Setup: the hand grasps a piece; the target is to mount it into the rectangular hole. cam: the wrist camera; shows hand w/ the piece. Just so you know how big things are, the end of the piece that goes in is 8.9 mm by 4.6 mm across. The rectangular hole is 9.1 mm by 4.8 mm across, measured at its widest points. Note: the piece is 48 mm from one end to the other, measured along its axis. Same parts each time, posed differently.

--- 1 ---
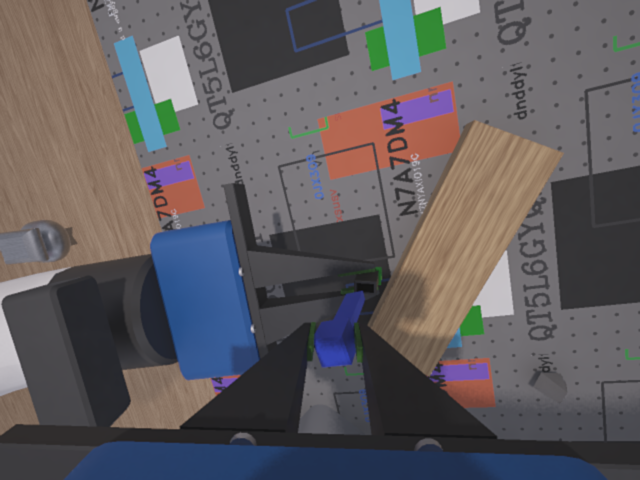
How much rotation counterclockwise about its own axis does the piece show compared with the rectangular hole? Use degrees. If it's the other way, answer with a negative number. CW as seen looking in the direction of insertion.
+17
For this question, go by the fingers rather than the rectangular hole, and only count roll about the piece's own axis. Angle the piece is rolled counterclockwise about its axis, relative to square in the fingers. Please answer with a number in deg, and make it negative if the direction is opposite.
+19
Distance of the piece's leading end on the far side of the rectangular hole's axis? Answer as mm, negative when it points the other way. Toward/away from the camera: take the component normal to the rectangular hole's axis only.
+4.9
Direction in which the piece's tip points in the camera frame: [0.30, -0.28, 0.91]
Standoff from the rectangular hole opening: 3.5 mm

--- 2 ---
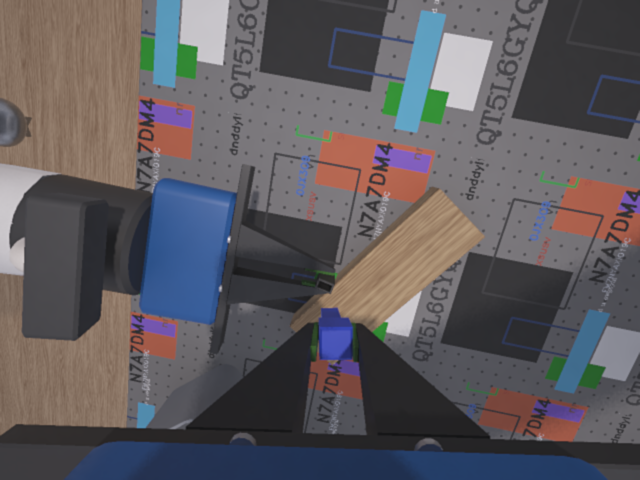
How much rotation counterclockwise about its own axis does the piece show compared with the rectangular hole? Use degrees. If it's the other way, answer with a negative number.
+23
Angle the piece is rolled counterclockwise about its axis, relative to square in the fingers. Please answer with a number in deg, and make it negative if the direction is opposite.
0
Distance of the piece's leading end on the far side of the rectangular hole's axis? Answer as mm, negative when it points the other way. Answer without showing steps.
+0.2
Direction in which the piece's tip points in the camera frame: [-0.02, -0.02, 1.00]
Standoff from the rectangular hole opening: 43.9 mm

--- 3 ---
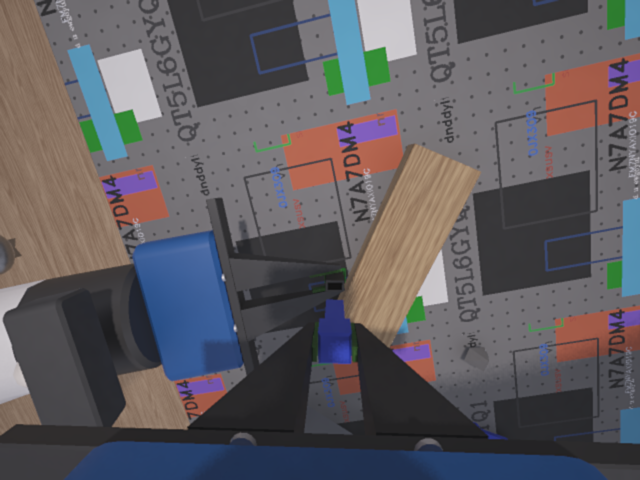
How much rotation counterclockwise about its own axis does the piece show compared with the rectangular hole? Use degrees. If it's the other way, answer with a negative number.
0
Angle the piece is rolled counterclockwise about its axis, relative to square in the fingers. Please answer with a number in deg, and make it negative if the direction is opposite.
0
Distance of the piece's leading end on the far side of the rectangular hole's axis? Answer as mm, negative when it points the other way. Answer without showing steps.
0.0
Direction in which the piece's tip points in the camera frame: [0.05, -0.15, 0.99]
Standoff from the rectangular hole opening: 31.5 mm
